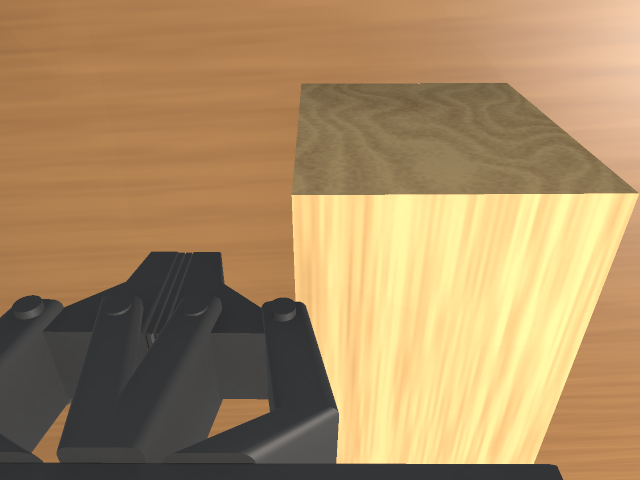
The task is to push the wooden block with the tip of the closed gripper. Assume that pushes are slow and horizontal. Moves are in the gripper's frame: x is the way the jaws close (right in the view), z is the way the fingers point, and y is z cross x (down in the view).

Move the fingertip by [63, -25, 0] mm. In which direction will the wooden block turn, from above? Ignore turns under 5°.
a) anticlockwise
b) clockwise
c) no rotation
b

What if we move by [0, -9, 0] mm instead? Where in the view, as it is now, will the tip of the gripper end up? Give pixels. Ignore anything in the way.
[185, 250]

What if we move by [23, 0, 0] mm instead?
[297, 284]
